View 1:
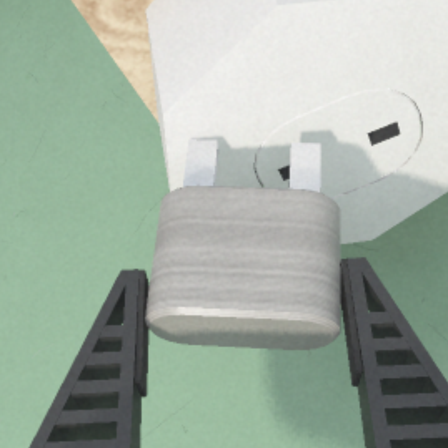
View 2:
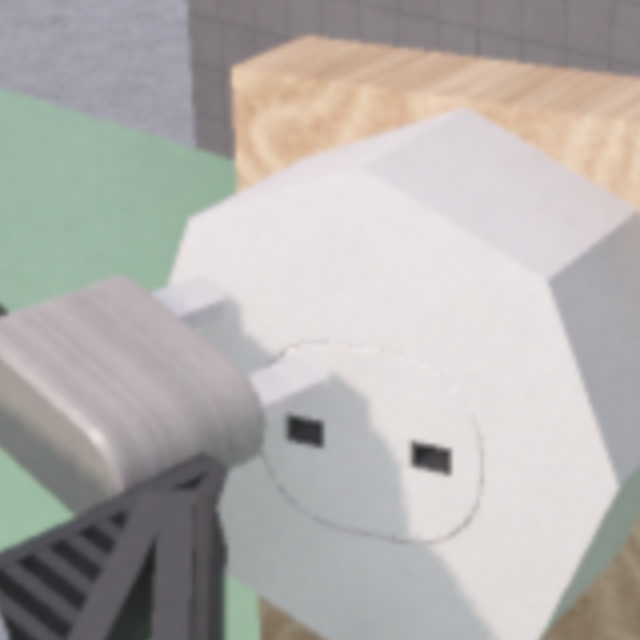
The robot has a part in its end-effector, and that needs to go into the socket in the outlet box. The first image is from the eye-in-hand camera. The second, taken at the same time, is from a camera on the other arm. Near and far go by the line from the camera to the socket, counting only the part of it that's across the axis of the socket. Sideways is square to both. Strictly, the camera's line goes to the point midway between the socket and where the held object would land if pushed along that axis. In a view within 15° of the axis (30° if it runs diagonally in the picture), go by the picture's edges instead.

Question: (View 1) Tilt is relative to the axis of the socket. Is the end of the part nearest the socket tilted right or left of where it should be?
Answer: right

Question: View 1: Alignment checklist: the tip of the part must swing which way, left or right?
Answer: left

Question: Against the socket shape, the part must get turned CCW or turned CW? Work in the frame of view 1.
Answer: CCW

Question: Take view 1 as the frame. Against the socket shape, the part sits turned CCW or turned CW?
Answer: CW

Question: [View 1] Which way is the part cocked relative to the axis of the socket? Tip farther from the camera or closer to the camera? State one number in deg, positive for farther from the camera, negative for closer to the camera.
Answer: -3

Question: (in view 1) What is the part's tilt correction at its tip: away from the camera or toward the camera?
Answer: The tip needs 3° away from the camera.

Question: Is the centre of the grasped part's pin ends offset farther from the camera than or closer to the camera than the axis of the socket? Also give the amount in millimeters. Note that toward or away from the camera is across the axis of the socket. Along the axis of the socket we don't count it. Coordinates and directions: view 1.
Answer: 15 mm closer

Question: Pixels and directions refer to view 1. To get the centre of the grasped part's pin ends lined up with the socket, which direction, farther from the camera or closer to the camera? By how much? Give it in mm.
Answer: 15 mm farther
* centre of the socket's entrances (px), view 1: [338, 152]
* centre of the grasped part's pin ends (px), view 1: [254, 145]
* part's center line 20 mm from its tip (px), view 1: [249, 224]
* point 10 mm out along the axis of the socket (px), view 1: [349, 184]
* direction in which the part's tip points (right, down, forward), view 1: [0.07, -0.90, 0.42]
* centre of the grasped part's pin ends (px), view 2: [262, 335]
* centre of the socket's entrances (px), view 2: [367, 444]
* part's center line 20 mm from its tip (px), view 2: [162, 375]
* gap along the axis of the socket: 4 mm
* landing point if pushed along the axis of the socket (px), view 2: [274, 327]
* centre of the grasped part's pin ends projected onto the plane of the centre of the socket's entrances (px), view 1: [251, 134]
